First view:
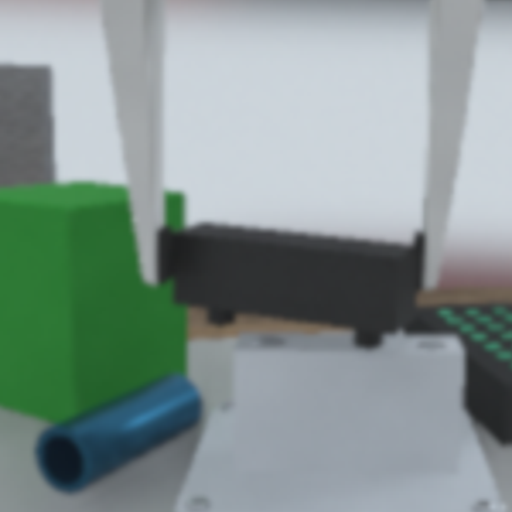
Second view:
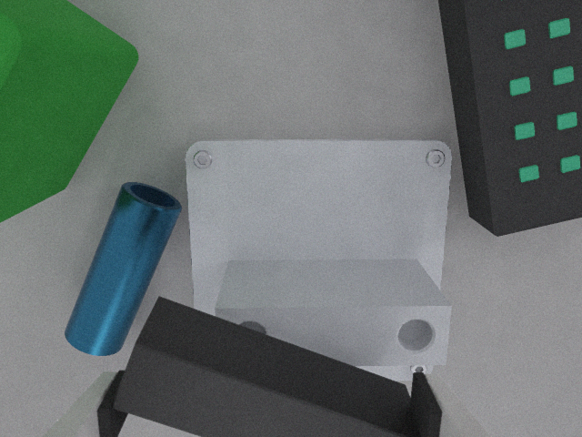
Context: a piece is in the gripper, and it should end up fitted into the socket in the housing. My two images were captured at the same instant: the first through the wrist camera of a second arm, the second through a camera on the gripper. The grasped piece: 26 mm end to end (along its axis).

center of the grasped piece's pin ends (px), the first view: (292, 333)
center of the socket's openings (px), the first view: (349, 342)
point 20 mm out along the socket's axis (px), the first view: (351, 270)
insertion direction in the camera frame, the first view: [-0.03, 0.98, 0.20]
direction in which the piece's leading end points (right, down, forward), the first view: [-0.03, 0.97, 0.24]
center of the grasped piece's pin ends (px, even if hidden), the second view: (274, 353)
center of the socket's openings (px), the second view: (333, 337)
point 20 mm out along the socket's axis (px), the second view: (342, 383)
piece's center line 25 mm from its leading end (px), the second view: (272, 422)
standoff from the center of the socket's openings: 3 mm
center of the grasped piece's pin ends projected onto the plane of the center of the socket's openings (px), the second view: (274, 347)
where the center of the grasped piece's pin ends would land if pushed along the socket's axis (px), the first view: (292, 344)
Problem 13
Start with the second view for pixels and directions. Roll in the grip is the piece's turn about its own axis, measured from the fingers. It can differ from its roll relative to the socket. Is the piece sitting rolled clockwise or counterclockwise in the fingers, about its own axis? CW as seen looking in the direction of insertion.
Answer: clockwise
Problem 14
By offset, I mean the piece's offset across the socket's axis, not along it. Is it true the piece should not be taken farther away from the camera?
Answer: Yes
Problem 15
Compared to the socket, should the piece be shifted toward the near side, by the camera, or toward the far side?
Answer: Toward the near side, 1 mm.
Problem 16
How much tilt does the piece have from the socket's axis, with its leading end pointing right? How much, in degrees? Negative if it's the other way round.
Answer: 0
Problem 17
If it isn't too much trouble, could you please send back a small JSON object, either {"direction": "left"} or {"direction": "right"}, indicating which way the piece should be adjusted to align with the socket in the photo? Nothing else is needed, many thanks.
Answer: {"direction": "right"}
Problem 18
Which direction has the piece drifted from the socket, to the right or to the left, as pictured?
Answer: It has drifted to the left.
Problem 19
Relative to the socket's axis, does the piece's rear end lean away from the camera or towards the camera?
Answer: away
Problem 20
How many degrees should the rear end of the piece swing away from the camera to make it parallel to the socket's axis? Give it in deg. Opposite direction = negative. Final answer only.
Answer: -3
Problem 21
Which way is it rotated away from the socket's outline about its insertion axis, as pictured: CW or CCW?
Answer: CW
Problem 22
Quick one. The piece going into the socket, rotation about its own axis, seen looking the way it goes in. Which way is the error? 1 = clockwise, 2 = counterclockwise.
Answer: 1
